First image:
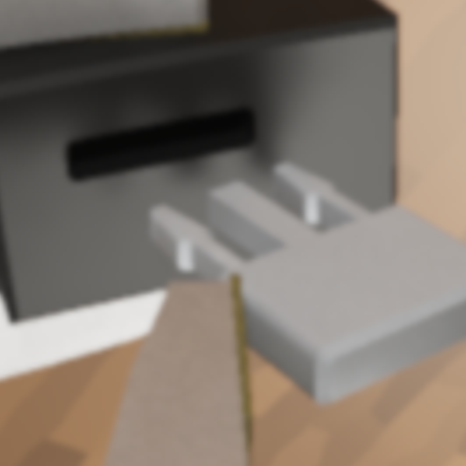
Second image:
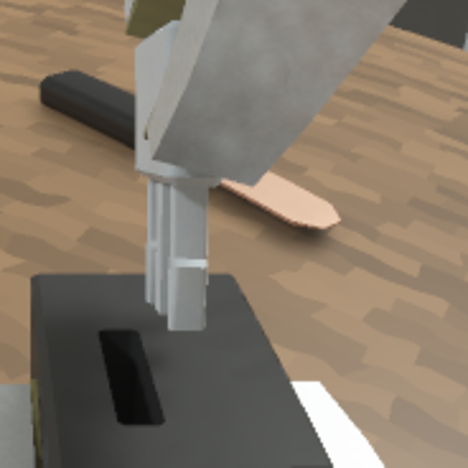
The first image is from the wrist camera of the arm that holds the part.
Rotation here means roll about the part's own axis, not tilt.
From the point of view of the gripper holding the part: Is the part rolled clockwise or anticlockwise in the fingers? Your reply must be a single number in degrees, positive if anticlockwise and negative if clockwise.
3

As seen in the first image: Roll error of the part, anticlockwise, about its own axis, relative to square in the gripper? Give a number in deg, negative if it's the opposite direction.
3
